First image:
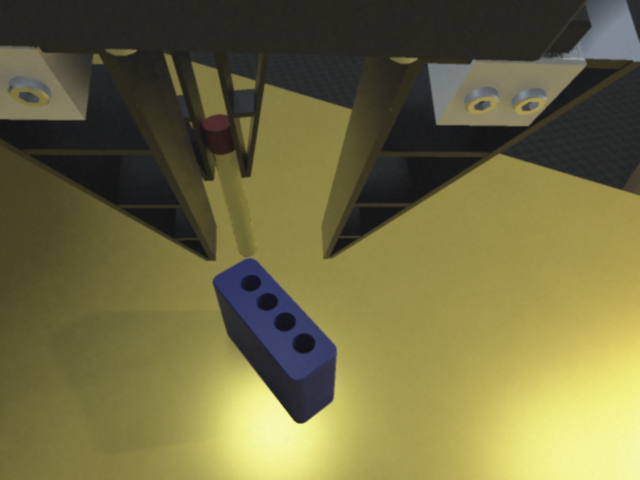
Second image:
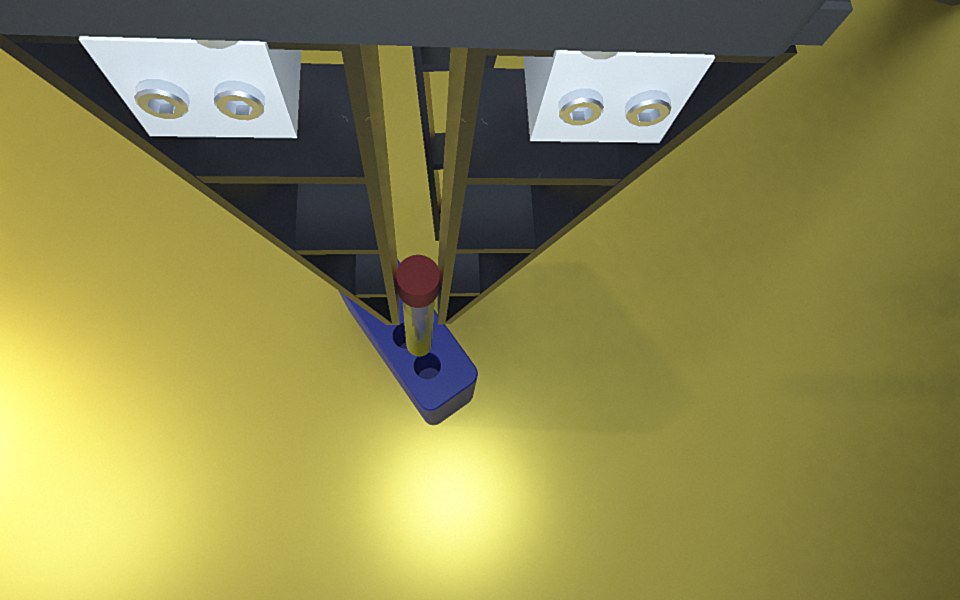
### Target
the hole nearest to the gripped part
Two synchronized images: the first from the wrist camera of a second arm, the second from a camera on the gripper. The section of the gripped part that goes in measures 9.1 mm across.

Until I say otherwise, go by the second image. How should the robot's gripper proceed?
Swing the gripped part's top 2° left, pivoting on its tip. Shift the gripped part 2.0 mm right and 1.8 mm down in the image. Then push it straight in.
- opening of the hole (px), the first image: (250, 283)
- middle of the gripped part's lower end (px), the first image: (248, 250)
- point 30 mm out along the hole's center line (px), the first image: (243, 245)
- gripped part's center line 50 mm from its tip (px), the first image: (228, 169)
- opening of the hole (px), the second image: (427, 365)
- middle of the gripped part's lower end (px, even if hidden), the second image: (419, 344)
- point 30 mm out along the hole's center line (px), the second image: (424, 348)
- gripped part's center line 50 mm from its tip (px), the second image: (418, 301)
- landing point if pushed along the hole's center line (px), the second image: (422, 361)
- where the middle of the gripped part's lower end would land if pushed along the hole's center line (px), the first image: (254, 285)
